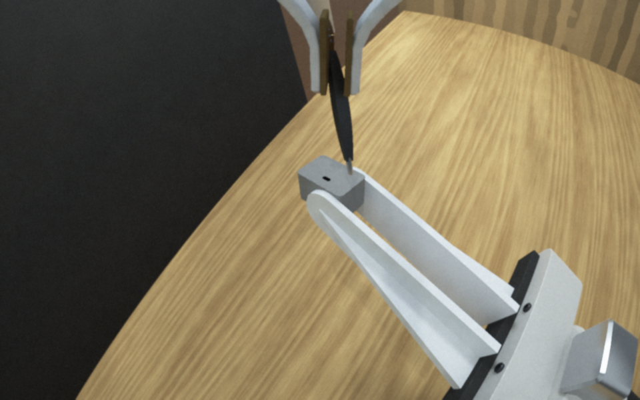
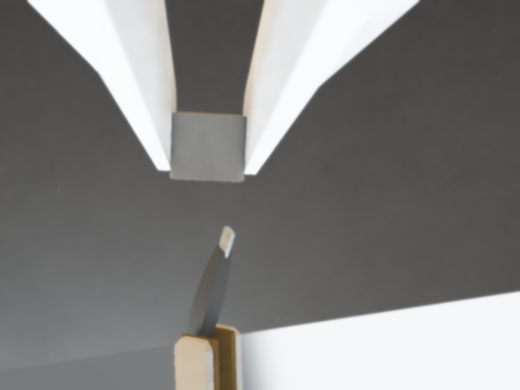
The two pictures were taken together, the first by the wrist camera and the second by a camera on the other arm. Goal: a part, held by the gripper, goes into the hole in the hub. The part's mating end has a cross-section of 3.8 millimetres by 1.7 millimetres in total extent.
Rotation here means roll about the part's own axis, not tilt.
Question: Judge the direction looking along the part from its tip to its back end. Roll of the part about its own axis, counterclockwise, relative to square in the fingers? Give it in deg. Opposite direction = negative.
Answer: -20
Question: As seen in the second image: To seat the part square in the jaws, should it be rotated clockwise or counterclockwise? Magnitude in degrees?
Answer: counterclockwise, 20°
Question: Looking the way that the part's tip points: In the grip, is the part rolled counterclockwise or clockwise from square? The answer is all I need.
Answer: counterclockwise
